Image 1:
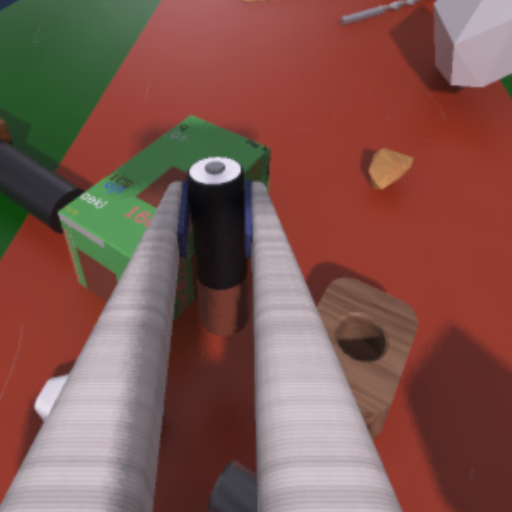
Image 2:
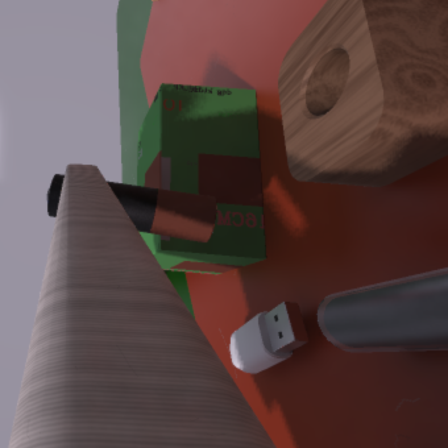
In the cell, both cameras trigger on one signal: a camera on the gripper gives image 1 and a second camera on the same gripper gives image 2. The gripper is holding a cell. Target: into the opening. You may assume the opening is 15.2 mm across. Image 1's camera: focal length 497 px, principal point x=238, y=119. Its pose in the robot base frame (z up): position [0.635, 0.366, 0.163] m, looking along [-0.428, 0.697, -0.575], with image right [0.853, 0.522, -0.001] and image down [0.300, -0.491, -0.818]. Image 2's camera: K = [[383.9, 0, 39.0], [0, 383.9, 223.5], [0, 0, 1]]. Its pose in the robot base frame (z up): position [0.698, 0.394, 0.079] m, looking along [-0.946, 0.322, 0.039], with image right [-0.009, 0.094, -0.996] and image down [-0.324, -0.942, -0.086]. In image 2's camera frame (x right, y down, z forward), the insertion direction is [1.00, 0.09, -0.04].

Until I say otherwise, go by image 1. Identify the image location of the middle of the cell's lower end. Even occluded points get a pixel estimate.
x=225, y=316
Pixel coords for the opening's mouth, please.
x=361, y=336
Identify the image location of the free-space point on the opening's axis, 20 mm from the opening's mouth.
x=370, y=296
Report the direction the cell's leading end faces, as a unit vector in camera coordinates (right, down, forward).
[0.04, 0.91, 0.42]
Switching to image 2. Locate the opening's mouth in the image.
x=322, y=82
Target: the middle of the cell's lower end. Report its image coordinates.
x=210, y=220
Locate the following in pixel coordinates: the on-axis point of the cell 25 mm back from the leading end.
x=128, y=206
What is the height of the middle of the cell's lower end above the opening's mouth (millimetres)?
13.3
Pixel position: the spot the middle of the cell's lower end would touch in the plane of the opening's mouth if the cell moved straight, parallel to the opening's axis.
x=254, y=223
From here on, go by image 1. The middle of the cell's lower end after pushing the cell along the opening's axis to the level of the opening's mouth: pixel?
x=225, y=342
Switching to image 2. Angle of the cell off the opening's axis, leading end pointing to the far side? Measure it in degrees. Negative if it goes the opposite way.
-10
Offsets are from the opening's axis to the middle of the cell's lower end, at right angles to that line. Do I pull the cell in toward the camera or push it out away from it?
Pull it in toward the camera, 17.9 mm.
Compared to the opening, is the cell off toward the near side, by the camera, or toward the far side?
Toward the far side, 17.9 mm.
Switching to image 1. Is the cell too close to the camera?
Yes.
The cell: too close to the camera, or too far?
Too close
